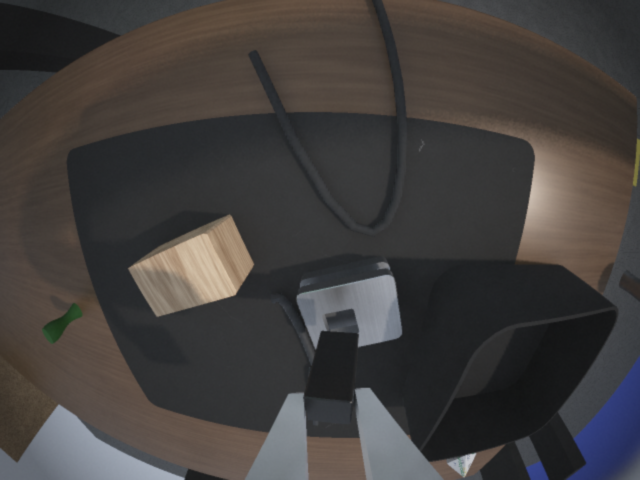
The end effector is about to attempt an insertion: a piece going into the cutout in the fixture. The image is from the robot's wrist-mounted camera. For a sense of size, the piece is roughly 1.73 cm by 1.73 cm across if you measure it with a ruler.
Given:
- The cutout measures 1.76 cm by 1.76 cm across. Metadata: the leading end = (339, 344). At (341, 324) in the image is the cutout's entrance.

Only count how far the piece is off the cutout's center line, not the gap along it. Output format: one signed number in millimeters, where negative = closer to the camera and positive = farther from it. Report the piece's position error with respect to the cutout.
-6.0
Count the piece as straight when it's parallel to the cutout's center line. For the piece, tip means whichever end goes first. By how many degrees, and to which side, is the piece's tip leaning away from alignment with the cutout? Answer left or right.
7 degrees, right
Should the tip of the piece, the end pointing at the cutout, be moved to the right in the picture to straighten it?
No
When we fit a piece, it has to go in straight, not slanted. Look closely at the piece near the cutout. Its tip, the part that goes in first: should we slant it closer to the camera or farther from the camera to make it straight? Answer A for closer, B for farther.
B
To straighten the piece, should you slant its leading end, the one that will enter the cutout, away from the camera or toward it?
away
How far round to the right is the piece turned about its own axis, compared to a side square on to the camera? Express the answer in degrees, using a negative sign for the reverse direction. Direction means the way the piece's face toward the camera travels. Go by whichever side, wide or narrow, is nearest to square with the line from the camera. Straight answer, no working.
-6
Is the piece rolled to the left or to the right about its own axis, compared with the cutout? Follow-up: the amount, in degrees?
Right, 13 degrees
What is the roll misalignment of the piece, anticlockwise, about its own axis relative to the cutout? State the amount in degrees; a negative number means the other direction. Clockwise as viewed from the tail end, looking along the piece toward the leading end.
-13
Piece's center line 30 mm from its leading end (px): (330, 397)
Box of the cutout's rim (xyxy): [321, 308, 359, 338]
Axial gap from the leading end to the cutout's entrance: 23.4 mm
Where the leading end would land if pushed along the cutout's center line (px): (339, 315)
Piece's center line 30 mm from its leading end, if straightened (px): (339, 396)
